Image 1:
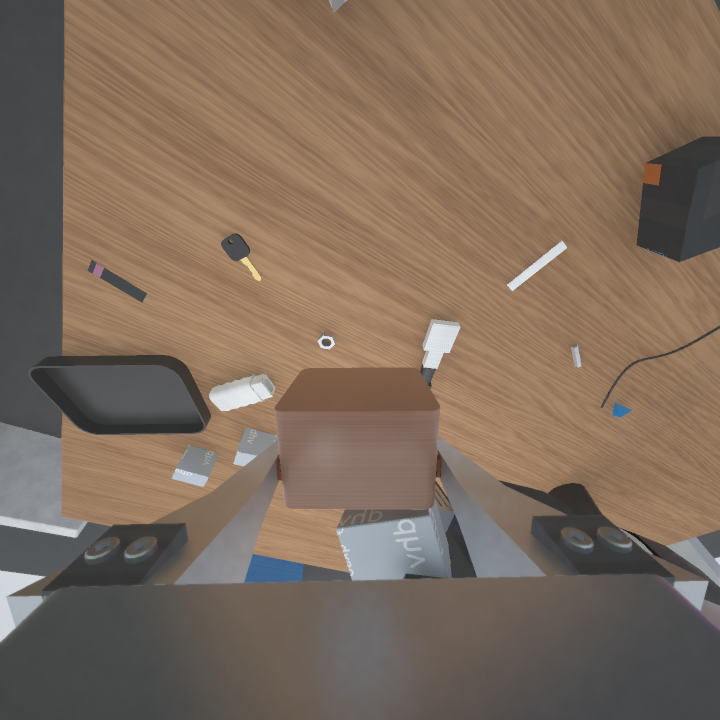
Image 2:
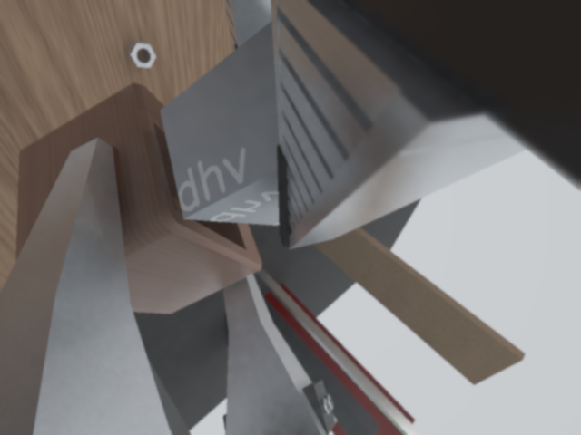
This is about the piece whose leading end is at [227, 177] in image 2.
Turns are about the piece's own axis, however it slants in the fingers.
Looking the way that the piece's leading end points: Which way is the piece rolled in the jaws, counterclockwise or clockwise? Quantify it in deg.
Counterclockwise, 22 degrees

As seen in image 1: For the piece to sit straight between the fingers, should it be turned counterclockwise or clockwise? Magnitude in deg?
Counterclockwise, 22 degrees

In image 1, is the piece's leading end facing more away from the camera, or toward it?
Toward
